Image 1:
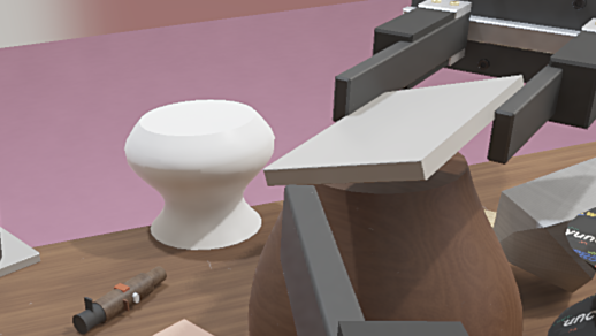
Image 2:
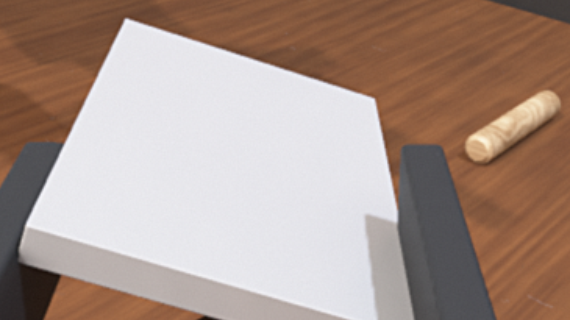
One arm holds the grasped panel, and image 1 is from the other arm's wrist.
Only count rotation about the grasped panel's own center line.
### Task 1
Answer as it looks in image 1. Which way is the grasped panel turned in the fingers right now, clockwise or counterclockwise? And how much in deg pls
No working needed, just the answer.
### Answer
counterclockwise, 19 degrees
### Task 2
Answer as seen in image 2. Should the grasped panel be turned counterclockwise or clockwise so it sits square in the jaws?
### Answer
counterclockwise
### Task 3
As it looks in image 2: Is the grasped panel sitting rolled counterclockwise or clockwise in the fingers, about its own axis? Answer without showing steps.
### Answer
clockwise
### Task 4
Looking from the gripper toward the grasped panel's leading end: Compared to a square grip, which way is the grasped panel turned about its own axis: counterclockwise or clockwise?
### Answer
clockwise
